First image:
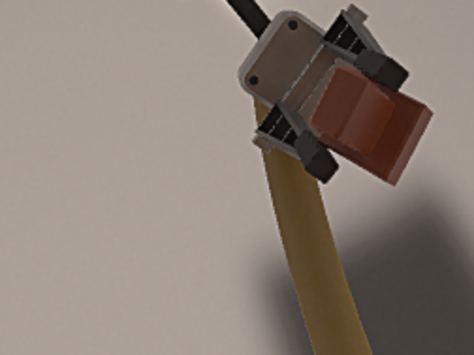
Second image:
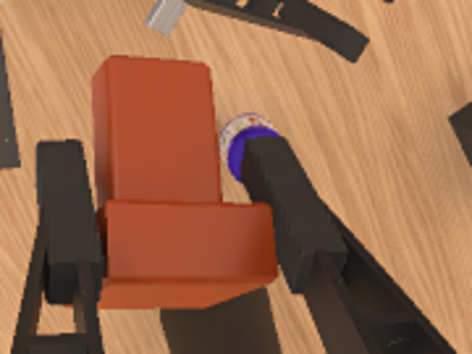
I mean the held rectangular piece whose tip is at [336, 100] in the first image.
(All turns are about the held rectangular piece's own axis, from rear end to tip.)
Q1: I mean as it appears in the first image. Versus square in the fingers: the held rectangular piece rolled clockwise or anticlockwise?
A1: anticlockwise
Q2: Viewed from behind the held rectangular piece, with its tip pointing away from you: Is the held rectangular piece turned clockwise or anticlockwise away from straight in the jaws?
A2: clockwise
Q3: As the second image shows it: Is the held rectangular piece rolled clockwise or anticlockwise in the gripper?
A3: clockwise
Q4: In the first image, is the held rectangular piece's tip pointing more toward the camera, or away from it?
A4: toward
